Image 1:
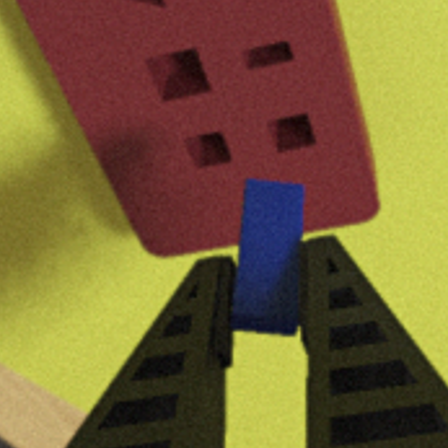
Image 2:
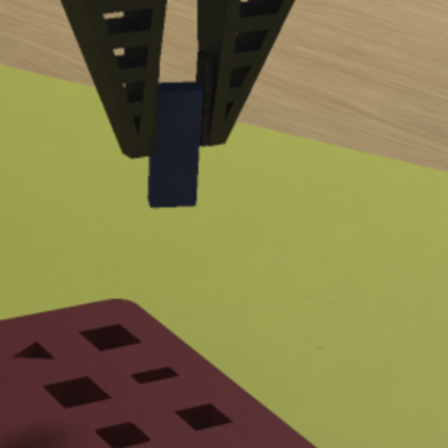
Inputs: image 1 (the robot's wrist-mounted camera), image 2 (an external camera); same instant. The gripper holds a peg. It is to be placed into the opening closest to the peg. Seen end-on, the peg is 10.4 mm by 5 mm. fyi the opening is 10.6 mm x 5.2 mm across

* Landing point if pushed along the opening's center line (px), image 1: [275, 57]
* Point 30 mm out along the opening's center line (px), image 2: [160, 256]
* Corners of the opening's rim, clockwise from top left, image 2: [129, 374], [169, 366], [180, 375], [140, 384]
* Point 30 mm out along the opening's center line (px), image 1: [264, 142]
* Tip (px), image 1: [273, 190]

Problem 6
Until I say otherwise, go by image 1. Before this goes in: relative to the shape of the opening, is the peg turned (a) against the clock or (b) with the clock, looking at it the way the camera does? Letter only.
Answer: b

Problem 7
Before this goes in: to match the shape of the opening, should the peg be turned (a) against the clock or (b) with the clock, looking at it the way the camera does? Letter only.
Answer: a

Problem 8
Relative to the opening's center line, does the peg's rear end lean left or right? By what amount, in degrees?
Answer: Left, 2°

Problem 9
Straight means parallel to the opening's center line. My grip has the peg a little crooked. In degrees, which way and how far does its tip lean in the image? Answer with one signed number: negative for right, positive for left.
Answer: -2°
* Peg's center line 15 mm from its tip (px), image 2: [174, 141]

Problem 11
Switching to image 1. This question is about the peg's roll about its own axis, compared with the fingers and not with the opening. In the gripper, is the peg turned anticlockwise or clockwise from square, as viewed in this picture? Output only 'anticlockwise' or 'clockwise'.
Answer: clockwise

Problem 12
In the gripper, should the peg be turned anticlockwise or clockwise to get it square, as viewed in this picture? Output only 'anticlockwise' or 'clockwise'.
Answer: anticlockwise
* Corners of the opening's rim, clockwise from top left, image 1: [240, 50], [288, 40], [294, 60], [247, 70]
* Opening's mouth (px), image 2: [154, 375]
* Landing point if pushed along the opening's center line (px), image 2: [162, 375]

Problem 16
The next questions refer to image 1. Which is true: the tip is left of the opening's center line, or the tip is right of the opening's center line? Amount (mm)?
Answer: Right, 1.8 mm

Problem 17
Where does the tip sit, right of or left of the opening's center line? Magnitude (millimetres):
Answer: Right, 1.8 mm

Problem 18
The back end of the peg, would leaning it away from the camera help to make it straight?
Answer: No

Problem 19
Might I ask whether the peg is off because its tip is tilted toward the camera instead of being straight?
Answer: Yes
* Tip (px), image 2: [171, 201]
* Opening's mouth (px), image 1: [267, 55]

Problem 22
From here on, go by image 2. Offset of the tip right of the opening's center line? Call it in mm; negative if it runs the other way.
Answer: +1.9
